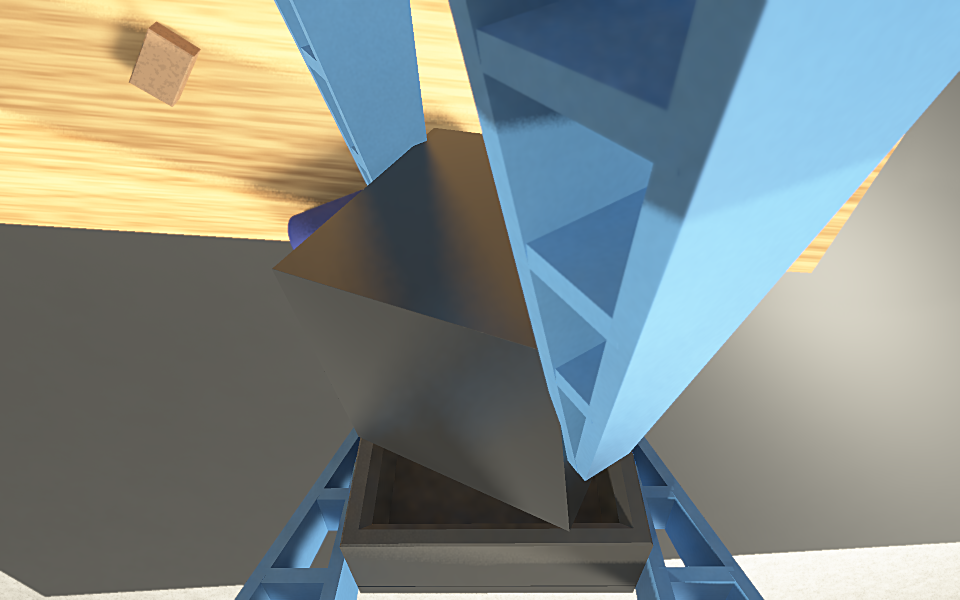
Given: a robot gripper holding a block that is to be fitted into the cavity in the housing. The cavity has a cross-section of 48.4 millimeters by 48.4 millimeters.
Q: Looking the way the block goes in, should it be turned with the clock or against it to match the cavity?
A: Against it
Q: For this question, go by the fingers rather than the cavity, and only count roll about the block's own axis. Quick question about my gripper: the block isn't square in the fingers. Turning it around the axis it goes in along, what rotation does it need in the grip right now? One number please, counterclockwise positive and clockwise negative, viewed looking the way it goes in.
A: -32°
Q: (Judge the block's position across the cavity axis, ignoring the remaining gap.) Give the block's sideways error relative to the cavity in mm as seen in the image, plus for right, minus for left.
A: +3 mm
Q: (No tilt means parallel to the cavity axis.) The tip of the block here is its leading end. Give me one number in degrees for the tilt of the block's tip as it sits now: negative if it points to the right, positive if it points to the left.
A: -7°
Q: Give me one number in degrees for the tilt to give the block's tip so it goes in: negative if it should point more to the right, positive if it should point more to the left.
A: +7°
